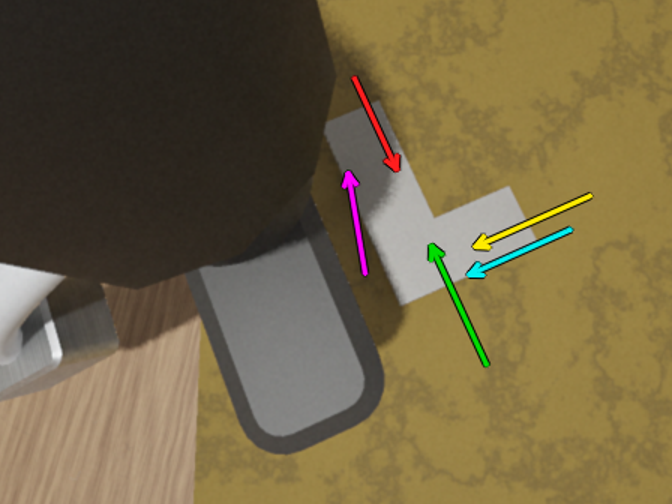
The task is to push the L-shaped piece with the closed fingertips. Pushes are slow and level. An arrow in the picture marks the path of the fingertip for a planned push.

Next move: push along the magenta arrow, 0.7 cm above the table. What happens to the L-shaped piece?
It slides, and turns clockwise by about 5° (seen from above).
